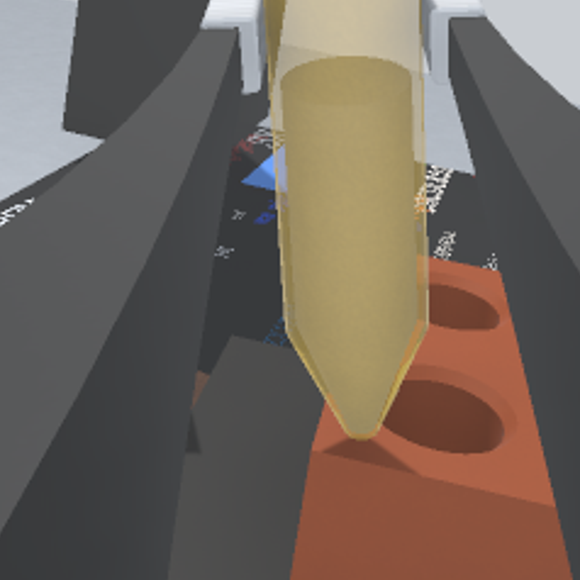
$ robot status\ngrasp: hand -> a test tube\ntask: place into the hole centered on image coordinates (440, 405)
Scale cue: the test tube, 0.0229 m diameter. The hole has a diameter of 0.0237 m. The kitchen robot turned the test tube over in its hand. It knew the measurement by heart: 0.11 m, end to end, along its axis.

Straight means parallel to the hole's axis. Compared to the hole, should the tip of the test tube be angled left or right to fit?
Left.
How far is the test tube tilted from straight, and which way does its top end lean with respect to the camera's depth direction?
11 degrees, top end toward the camera
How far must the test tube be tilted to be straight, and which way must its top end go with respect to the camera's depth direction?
11 degrees, top end away from the camera
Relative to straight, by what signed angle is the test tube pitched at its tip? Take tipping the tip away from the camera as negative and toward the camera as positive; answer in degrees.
-11°
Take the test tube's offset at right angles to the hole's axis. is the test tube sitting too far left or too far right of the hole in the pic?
too far left
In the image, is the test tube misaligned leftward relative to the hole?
Yes
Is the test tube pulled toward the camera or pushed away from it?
pulled
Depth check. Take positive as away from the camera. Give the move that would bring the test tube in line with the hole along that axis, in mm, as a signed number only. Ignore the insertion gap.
+16.4
